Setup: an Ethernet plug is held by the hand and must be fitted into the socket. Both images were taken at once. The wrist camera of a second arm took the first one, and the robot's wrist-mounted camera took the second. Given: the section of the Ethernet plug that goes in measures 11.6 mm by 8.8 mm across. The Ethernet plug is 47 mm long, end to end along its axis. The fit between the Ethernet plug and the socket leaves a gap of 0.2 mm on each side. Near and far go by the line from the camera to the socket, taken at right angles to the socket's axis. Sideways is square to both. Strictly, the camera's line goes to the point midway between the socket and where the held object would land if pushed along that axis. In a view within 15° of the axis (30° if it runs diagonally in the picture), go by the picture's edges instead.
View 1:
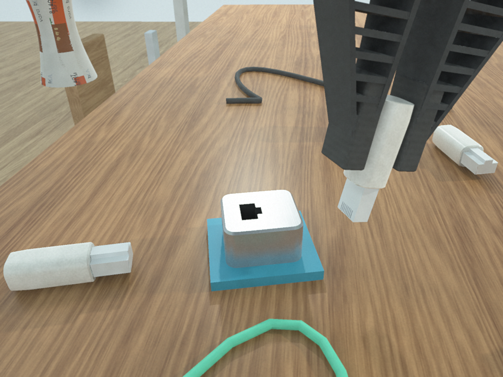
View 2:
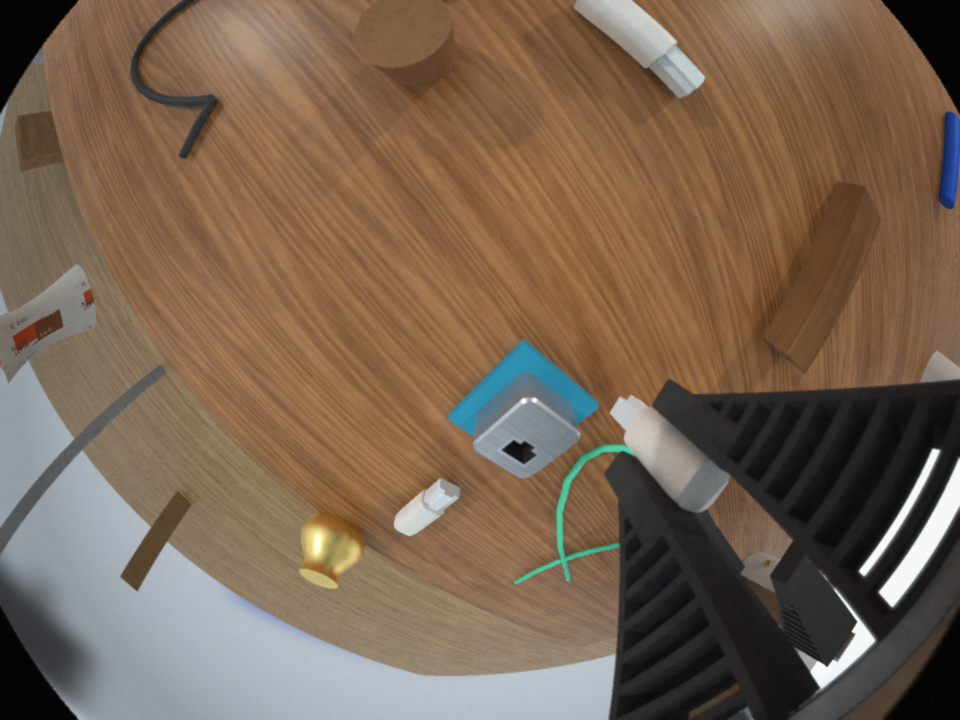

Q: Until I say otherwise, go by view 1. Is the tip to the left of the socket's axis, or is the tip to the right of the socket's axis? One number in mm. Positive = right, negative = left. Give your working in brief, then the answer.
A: Tip at (351, 214), socket at (248, 211)
Gap along the axis ≈ 3.5 mm
Pushed straight in, it lands at (350, 221)
Its miss has a component of 102.8 px right
Scale that way ≈ 2.48 px/mm
Offset = 102.8 / 2.48 = 41.5 mm
=> +41.5
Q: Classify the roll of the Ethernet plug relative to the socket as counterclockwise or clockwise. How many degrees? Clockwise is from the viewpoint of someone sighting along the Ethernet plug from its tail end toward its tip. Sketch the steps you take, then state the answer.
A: Across its tip, its midline runs from (342, 214) to (361, 214)
Matched to the socket, that would run from (341, 213) to (362, 216)
So it's rolled about 12° counterclockwise
=> 12° counterclockwise
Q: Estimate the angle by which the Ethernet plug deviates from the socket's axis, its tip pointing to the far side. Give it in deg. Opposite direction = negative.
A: -8
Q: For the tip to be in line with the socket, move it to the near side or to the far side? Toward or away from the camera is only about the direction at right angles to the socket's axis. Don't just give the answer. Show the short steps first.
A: View 1: tip at (351, 214), socket at (248, 211)
View 2: tip at (626, 411), socket at (519, 452)
Let g be the gap along the axis, d the offset away from view 1's camera, and s the offset to the right in view 1
s ≈ 41.5 mm
In view 1 it looks -2.5 mm out along the axis: 0.82 g + 0.57 d - 0.08 s = -2.5
In view 2 it looks -10.2 mm out along the axis: 0.7 g - 0.63 d - 0.35 s = -10.2
Solving: g = 3.3 mm, d = -3.2 mm
=> far side
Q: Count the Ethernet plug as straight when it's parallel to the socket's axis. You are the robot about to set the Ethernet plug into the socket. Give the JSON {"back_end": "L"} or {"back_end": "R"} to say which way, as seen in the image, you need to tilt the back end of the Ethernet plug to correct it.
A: {"back_end": "L"}
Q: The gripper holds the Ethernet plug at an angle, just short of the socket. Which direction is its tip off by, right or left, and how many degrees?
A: Left, 12 degrees
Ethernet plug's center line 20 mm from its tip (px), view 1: (367, 168)
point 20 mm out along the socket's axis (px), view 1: (247, 169)
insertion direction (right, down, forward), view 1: [0.02, 0.85, 0.53]
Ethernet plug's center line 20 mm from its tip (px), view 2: (654, 437)
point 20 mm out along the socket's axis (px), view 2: (521, 494)
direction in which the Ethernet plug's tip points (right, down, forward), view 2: [-0.03, -0.25, 0.97]
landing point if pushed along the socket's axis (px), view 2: (623, 405)
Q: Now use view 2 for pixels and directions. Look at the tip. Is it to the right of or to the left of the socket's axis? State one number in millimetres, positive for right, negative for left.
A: +40.8
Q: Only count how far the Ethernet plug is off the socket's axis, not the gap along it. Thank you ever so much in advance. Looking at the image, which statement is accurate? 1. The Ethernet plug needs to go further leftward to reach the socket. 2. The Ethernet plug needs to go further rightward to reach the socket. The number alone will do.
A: 1
